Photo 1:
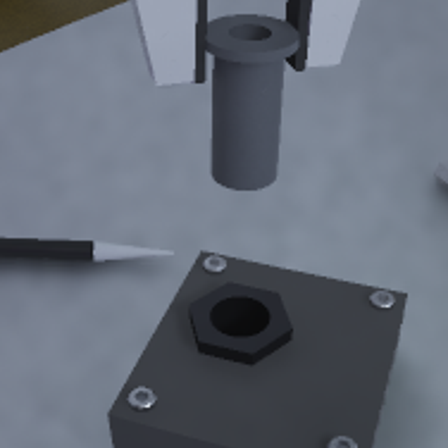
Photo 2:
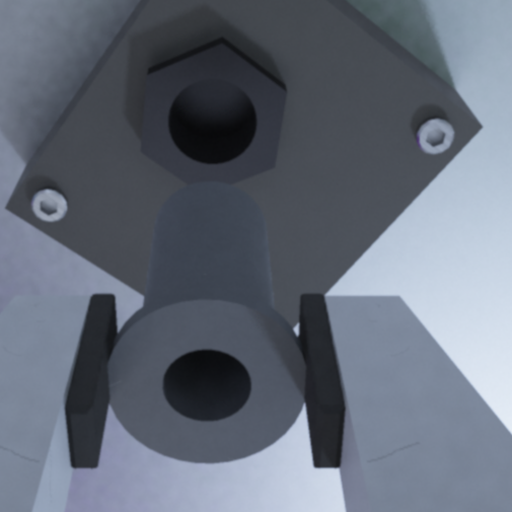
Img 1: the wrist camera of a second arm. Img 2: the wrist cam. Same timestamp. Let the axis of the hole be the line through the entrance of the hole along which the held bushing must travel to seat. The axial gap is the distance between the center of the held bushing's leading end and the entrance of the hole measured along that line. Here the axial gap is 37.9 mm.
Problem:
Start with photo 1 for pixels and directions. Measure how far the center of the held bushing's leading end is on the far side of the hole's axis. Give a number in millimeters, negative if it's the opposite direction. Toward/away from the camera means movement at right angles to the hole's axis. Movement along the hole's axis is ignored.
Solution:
0.1
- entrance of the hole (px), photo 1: [240, 316]
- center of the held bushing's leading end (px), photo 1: [244, 172]
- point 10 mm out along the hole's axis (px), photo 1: [240, 282]
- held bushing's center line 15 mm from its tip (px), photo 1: [246, 104]
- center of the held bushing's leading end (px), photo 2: [210, 233]
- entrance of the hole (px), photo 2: [212, 122]
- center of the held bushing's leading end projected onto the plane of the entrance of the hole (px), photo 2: [213, 122]
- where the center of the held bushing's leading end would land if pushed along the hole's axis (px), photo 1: [240, 315]
